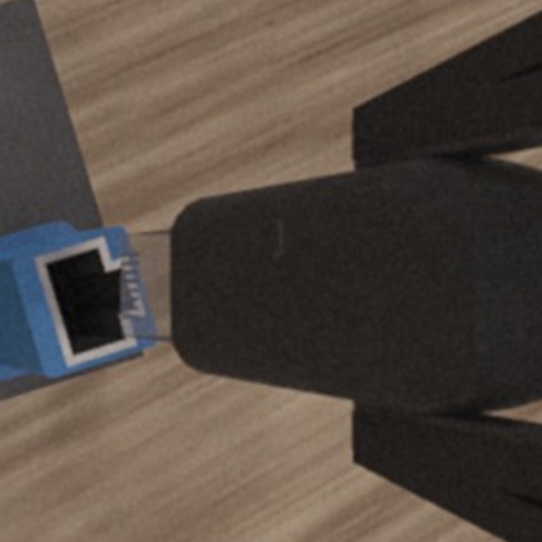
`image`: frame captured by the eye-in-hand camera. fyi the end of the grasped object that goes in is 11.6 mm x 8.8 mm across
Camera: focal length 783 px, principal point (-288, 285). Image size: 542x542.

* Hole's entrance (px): (85, 301)
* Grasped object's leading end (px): (148, 285)
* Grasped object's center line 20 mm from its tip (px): (272, 285)
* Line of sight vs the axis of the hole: 27 deg
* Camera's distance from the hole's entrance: 11.0 cm
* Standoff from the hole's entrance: 9 mm
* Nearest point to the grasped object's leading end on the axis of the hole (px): (126, 302)
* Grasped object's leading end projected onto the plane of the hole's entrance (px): (105, 286)
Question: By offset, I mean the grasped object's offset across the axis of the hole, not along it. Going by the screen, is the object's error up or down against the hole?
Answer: The error is up on the screen.
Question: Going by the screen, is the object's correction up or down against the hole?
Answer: The correction is down on the screen.
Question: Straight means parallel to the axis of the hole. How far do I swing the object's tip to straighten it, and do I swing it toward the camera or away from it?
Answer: 2°, toward the camera
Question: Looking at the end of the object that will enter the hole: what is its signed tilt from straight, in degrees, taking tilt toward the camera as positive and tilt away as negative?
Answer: -2°
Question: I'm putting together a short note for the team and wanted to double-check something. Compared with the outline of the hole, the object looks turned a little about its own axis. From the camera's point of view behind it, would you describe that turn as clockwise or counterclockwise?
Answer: Clockwise
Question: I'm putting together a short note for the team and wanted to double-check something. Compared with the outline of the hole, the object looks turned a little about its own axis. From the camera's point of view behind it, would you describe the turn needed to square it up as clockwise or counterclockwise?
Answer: Counterclockwise
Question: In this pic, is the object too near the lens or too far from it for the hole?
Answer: Too far
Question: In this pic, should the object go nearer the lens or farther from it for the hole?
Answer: Nearer
